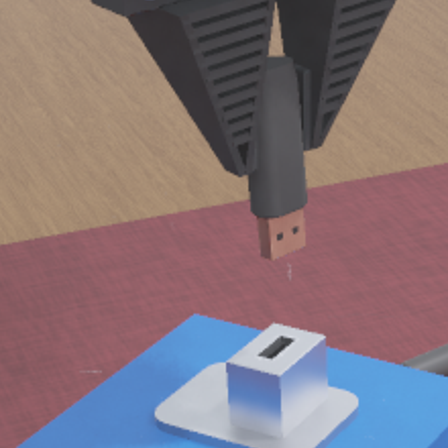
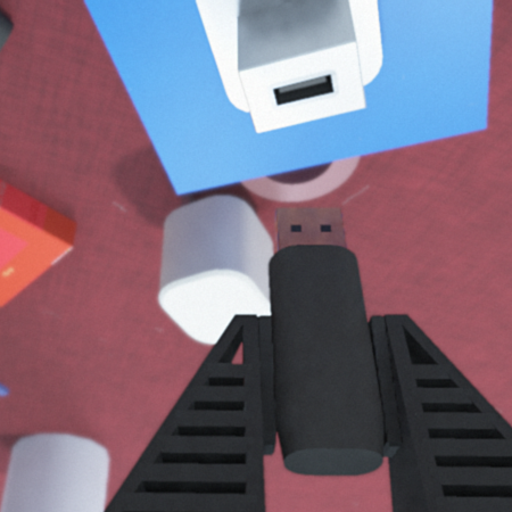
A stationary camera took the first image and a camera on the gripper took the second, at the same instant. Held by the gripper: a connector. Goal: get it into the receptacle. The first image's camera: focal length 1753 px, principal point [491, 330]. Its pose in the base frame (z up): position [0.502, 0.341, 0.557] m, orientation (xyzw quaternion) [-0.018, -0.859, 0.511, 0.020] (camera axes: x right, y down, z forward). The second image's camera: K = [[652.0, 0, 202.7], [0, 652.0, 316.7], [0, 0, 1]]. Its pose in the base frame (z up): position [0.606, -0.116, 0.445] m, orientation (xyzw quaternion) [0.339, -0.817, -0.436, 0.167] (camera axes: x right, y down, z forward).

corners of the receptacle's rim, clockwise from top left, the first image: [256, 355], [280, 335], [296, 339], [272, 359]
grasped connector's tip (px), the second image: [307, 215]
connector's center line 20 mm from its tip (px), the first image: [277, 178]
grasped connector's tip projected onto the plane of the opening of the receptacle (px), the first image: [288, 355]
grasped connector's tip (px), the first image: [283, 251]
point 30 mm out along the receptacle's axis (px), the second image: [313, 194]
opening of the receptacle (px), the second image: [303, 90]

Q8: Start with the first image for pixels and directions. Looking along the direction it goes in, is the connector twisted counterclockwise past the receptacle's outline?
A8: No.

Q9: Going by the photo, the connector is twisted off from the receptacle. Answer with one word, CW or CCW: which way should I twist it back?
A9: CCW

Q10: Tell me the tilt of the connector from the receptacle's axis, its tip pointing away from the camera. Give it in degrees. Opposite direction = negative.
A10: -3
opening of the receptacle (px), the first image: [276, 347]
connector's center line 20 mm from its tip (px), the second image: [315, 298]

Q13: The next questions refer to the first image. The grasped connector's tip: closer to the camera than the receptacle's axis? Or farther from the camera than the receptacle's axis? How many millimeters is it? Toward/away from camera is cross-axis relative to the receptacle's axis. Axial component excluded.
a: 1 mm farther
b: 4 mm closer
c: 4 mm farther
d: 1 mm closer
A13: b

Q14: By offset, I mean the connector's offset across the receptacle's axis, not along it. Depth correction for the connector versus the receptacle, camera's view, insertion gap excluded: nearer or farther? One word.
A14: farther
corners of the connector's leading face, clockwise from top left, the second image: [275, 206], [341, 206], [337, 224], [274, 224]
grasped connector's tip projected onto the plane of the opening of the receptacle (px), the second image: [297, 111]

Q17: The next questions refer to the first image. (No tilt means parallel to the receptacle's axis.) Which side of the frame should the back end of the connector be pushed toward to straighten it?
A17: Right

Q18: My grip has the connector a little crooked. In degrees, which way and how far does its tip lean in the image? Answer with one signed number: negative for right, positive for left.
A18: -2°
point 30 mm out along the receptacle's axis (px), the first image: [271, 245]

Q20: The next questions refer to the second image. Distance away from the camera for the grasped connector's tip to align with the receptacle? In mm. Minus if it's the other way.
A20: -5
